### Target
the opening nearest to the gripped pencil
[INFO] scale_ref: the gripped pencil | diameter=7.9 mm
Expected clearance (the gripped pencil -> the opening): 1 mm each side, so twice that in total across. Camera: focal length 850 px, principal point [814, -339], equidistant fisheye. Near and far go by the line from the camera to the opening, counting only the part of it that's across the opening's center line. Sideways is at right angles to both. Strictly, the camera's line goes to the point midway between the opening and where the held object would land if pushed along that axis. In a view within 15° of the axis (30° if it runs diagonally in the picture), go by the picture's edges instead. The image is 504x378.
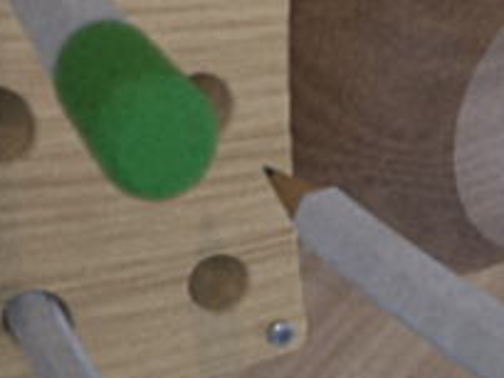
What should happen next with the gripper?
It's lined up and straight, so guide it straight in.
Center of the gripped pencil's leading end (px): [265, 168]
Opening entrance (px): [201, 109]
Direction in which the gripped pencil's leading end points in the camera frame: [-0.90, -0.04, 0.44]
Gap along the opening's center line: 16 mm
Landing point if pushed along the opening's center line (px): [205, 111]
